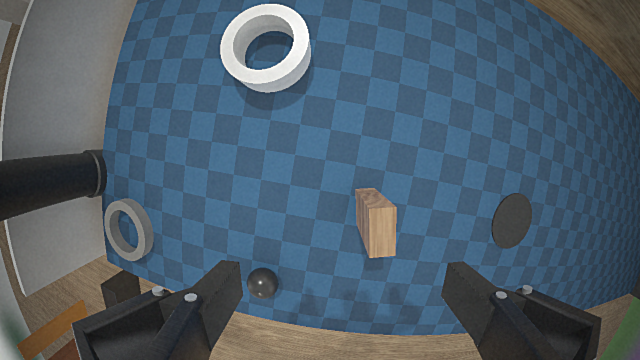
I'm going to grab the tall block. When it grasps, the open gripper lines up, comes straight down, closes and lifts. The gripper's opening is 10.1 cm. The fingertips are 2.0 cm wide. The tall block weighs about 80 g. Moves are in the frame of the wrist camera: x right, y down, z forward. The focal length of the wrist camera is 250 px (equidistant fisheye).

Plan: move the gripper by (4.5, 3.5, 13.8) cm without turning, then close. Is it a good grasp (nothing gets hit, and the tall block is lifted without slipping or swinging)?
No
